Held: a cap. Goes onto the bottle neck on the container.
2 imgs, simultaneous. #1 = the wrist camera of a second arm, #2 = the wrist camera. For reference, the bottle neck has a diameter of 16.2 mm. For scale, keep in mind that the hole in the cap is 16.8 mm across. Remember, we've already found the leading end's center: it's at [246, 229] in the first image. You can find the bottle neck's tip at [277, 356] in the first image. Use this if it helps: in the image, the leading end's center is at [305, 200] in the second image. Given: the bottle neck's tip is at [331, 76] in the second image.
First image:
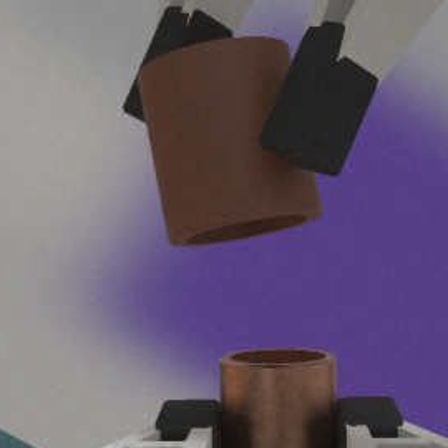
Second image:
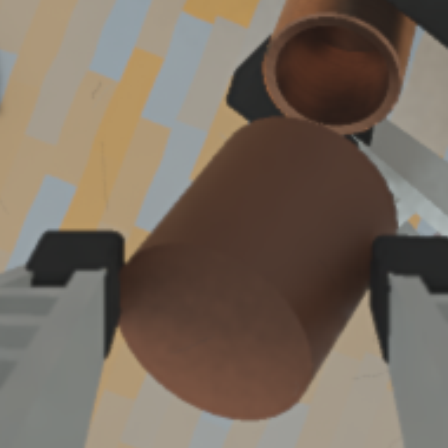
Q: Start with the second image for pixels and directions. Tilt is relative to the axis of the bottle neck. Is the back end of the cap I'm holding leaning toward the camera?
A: No.
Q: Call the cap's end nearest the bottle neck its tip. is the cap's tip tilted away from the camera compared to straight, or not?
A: no
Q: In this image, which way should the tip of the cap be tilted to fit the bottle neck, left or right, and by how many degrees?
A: Left, 12 degrees
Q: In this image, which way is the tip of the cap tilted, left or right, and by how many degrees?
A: Right, 12 degrees
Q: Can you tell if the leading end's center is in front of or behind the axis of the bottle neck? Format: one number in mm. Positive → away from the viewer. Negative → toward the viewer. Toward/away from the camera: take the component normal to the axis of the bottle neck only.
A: 4.9
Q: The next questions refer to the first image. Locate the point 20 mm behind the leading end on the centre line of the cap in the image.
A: [218, 86]
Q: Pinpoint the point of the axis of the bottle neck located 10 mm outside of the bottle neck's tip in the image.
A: [276, 284]
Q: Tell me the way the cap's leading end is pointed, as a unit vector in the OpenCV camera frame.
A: [0.19, 0.98, -0.09]
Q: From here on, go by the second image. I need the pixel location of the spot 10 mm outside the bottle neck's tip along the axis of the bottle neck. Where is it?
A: [317, 122]
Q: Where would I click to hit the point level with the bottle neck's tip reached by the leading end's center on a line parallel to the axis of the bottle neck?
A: [331, 114]
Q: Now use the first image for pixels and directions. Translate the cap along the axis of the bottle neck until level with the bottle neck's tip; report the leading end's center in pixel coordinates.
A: [248, 360]
